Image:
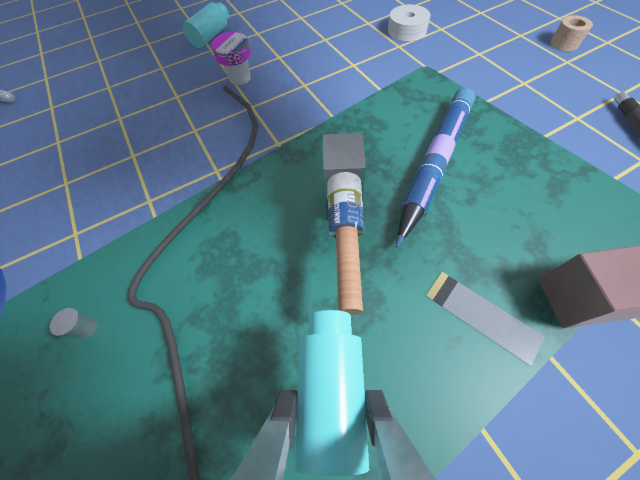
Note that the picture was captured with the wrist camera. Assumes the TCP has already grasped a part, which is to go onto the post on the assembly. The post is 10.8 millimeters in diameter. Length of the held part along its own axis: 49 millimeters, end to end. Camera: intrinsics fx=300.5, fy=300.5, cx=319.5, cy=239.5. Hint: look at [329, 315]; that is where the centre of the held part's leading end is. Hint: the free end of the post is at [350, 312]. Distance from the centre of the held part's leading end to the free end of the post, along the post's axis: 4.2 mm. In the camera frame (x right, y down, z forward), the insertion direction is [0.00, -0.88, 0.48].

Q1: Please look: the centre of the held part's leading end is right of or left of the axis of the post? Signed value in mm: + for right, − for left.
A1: -8.6
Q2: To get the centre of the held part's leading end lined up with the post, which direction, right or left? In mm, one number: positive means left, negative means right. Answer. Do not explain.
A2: -8.6
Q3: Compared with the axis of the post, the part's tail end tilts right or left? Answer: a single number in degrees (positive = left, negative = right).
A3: 0
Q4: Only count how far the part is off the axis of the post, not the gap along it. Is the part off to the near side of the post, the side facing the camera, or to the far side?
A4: near
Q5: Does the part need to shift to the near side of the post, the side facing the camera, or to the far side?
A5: far
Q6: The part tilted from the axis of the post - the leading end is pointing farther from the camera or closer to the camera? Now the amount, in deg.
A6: 0°
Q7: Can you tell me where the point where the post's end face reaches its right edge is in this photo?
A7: [362, 311]
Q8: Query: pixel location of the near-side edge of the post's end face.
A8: [350, 308]
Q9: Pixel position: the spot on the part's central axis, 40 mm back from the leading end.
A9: [331, 436]
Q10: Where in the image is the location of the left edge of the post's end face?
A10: [338, 312]
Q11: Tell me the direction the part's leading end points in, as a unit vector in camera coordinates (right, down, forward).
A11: [0.00, -0.88, 0.48]
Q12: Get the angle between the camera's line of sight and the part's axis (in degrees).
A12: 76°
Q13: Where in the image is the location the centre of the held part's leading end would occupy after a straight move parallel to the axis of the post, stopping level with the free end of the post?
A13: [329, 305]
